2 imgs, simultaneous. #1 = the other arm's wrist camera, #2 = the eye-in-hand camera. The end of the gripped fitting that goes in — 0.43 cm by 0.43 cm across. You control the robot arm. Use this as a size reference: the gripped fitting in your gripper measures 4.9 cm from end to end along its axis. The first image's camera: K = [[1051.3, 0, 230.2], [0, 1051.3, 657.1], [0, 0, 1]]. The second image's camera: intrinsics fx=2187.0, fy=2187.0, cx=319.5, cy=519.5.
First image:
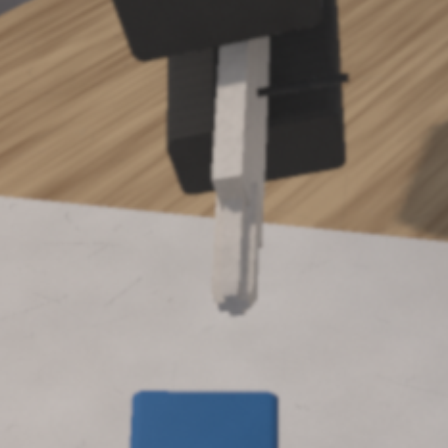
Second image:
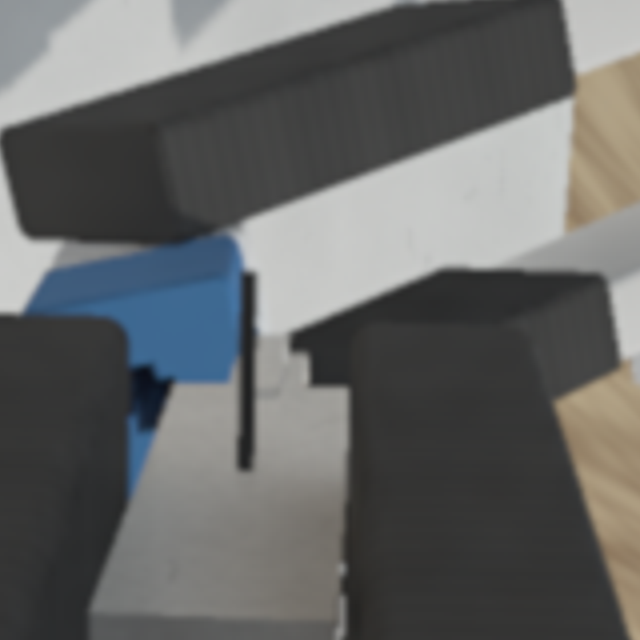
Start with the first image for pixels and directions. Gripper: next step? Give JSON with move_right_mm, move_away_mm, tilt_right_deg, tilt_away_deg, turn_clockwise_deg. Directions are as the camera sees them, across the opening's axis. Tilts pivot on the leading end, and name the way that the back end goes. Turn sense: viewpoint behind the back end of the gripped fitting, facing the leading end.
{"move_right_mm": -2.5, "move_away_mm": 9.7, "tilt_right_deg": -2, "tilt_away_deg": -1, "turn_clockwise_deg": -13}
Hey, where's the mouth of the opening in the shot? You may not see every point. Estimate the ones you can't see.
(207, 429)
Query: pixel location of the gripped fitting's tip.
(233, 305)
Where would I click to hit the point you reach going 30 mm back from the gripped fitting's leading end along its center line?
(244, 82)
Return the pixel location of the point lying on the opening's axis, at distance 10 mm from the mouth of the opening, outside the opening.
(208, 350)
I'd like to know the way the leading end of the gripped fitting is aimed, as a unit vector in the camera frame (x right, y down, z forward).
[-0.04, 0.93, -0.36]
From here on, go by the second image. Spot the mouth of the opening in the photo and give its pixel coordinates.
(144, 398)
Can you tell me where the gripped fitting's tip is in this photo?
(273, 363)
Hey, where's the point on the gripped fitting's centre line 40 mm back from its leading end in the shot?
(228, 576)
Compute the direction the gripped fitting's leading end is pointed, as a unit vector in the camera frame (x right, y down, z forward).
[0.03, -0.31, 0.95]
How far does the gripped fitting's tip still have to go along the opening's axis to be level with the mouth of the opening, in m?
0.008 m
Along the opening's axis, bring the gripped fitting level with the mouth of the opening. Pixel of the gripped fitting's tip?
(277, 331)
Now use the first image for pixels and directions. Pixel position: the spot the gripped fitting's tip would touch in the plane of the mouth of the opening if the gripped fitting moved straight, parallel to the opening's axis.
(232, 374)
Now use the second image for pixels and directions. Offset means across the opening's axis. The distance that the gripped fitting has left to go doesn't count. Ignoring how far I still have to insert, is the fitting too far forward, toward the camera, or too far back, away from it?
It's too far forward.
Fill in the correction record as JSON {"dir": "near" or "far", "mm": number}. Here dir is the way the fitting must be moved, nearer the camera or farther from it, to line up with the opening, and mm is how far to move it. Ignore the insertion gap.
{"dir": "far", "mm": 7}
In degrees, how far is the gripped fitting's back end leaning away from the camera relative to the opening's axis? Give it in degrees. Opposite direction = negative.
-1
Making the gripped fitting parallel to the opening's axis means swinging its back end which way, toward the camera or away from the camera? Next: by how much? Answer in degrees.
away, 1 degree
